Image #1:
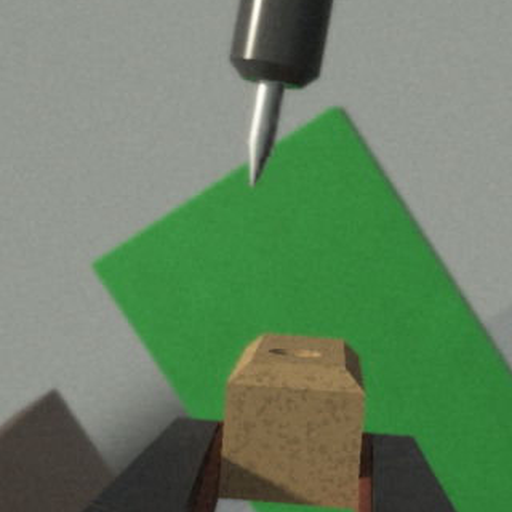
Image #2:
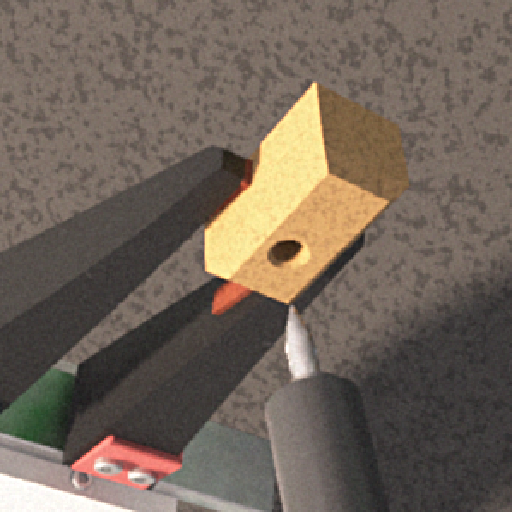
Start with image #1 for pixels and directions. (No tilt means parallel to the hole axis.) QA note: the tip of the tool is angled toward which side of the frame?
Left

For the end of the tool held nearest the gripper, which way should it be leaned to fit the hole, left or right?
left

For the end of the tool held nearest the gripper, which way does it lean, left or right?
right

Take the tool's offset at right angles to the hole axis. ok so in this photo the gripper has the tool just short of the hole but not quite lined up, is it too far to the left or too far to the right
too far to the left

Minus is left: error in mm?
-7 mm

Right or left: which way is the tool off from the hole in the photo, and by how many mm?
Left, 7 mm

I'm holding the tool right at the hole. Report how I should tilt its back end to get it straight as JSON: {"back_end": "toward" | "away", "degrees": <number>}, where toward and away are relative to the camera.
{"back_end": "toward", "degrees": 2}

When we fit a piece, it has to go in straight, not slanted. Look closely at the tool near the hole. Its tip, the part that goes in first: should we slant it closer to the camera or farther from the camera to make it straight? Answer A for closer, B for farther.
B

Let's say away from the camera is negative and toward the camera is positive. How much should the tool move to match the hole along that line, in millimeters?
+10 mm

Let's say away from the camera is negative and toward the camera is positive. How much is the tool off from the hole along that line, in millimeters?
-10 mm
